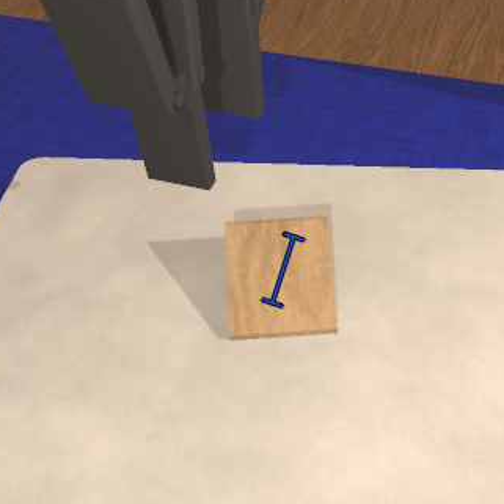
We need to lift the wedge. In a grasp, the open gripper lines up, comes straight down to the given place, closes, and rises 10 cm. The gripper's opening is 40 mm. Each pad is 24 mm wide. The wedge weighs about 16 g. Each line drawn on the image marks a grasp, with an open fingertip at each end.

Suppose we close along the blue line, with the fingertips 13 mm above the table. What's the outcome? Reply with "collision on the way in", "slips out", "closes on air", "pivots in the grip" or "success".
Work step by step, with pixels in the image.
Open fingertips: (272, 302) and (293, 236)
Way in: a finger hits the wedge at (296, 220).
Answer: collision on the way in
